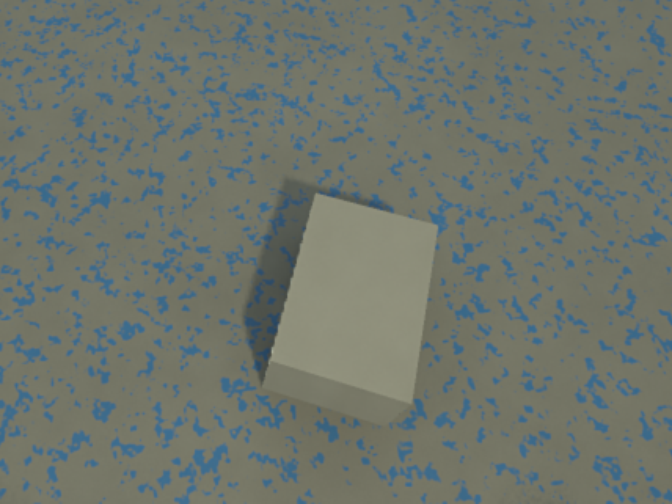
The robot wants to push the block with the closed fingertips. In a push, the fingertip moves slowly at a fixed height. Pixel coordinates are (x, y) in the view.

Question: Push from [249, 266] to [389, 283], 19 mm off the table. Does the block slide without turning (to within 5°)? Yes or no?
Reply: No
